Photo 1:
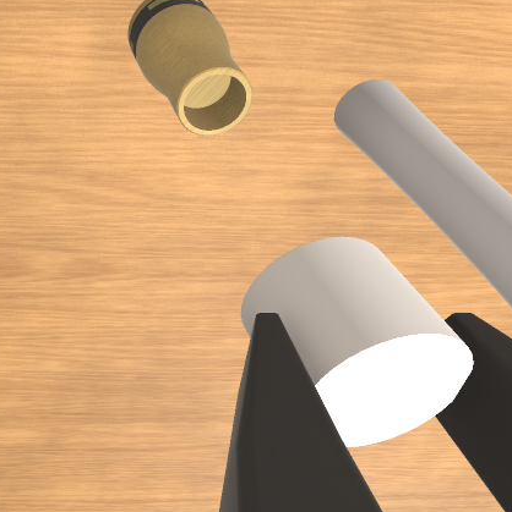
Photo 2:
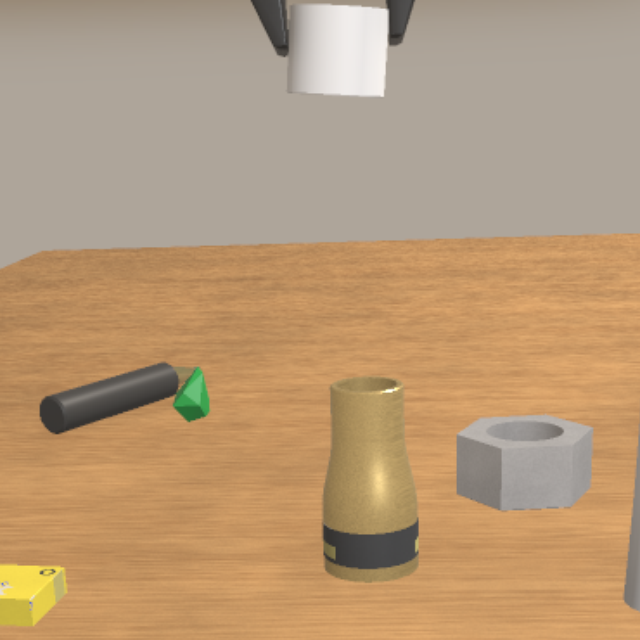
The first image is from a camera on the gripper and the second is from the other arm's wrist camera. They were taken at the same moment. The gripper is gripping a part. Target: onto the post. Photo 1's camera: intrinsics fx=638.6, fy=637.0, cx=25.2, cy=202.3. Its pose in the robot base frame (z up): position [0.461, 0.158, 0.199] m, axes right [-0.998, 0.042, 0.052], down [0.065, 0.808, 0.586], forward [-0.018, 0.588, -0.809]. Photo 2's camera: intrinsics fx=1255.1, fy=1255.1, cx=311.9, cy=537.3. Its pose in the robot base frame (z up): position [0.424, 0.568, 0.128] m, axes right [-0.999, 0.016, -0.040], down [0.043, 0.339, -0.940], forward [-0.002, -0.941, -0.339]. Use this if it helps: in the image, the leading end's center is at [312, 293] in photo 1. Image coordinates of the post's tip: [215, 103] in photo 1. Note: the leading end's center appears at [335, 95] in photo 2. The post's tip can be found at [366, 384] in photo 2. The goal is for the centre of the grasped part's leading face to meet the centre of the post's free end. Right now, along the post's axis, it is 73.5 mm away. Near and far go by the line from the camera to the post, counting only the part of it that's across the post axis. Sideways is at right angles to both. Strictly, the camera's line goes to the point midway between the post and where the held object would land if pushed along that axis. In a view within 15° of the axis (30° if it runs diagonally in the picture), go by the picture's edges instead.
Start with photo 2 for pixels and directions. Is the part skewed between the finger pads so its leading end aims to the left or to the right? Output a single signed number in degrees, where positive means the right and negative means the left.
-8
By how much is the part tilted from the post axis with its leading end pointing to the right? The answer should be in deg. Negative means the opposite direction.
-5
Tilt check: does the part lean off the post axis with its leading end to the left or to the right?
Left
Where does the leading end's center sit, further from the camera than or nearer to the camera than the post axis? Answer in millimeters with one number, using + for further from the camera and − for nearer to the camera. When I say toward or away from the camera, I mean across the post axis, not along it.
+3
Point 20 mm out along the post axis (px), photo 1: [239, 142]
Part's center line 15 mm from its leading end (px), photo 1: [364, 365]
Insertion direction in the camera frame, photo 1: [-0.05, -0.59, 0.81]
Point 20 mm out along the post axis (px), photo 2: [364, 309]
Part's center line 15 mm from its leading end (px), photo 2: [338, 30]
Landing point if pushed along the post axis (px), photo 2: [344, 382]
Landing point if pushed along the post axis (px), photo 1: [193, 93]
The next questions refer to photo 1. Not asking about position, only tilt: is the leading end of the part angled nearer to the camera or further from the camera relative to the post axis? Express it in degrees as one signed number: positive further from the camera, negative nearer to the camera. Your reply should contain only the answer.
-3
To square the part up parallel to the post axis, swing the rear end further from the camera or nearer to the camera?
Nearer
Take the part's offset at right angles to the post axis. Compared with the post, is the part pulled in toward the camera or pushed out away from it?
Pulled in
